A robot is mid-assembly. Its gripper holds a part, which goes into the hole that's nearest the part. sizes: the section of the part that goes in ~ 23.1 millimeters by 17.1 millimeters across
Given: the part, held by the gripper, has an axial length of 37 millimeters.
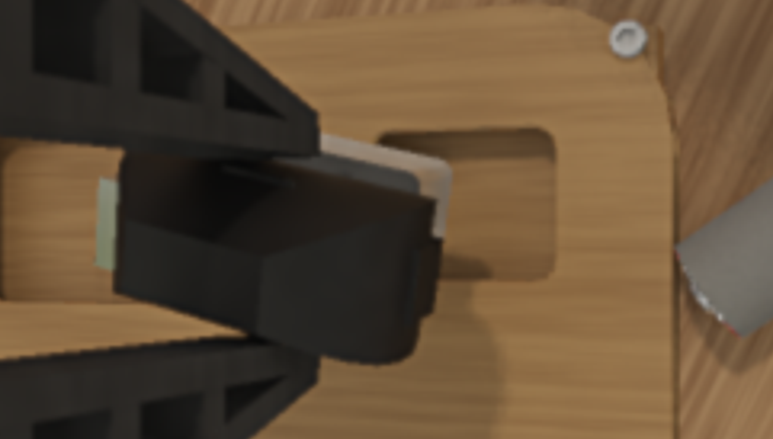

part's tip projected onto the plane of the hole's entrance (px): x=401, y=211
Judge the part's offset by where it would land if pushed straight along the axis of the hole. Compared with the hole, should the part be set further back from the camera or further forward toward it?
Further forward
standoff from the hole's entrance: 12.7 mm
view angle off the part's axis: 30.2°
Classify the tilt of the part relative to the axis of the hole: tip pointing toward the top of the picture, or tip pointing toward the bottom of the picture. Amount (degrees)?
up, 12.7°
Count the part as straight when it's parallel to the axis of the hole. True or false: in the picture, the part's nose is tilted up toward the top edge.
True
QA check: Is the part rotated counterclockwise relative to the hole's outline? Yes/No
No
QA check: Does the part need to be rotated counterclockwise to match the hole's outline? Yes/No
Yes
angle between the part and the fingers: 12.1°
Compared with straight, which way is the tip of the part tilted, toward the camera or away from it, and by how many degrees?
Toward the camera, 5.3°
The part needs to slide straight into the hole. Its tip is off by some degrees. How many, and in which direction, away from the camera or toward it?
5.3 degrees, toward the camera.
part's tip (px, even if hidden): x=366, y=208
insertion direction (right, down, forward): [0.33, 0.00, 0.94]
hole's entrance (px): x=459, y=205
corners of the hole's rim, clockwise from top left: x=368, y=132, x=555, y=126, x=555, y=281, x=368, y=279
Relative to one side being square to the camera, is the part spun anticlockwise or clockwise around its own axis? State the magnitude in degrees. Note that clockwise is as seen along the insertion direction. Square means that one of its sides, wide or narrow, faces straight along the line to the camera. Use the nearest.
clockwise, 31.0°
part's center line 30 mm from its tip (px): x=230, y=260
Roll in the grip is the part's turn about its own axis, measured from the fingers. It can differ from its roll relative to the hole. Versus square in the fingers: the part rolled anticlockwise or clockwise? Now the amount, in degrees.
clockwise, 13.6°
